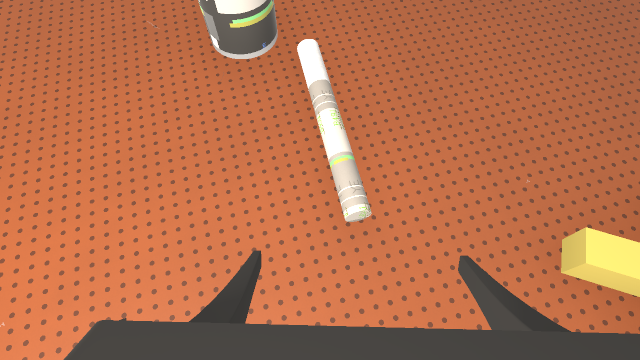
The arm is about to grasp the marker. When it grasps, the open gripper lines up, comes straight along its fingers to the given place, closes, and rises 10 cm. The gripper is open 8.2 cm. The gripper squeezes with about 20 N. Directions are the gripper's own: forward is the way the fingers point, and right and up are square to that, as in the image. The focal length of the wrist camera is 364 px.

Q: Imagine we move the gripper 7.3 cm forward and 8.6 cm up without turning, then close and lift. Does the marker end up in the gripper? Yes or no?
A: No

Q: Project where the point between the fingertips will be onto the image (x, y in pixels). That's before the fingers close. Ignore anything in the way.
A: (356, 46)
